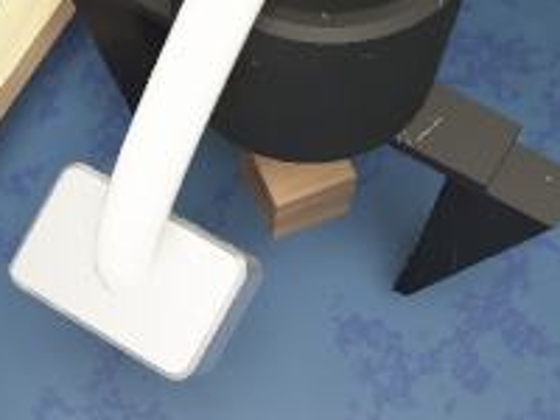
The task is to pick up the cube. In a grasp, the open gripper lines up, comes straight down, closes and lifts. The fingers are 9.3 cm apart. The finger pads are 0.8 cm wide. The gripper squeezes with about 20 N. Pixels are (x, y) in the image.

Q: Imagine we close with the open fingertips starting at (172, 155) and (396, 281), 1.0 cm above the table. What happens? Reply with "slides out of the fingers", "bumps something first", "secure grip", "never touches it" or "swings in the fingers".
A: slides out of the fingers
